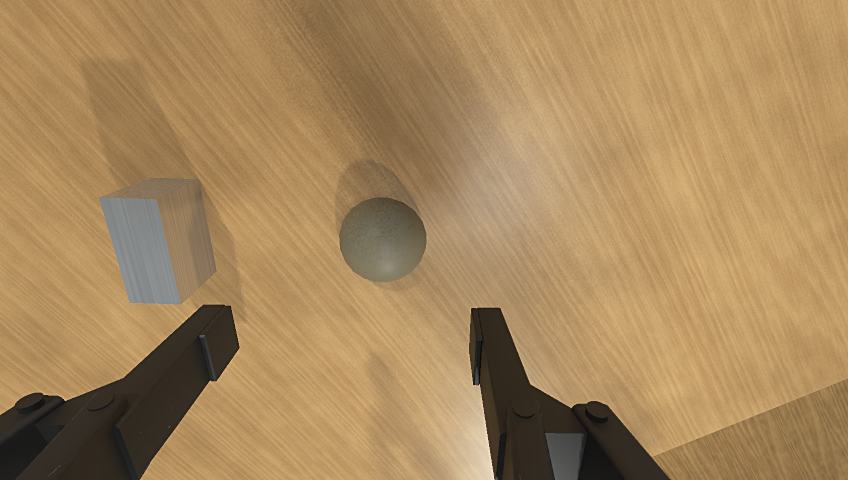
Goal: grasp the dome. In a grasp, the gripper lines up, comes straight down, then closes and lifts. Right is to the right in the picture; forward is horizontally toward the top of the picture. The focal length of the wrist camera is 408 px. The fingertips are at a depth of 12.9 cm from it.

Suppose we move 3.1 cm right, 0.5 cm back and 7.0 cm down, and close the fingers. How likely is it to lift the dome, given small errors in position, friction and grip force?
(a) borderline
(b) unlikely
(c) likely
b

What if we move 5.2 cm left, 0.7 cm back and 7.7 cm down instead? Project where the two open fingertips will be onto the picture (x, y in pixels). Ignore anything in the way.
(203, 247) and (350, 248)

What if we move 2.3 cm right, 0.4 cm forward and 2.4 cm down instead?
(326, 278) and (529, 280)
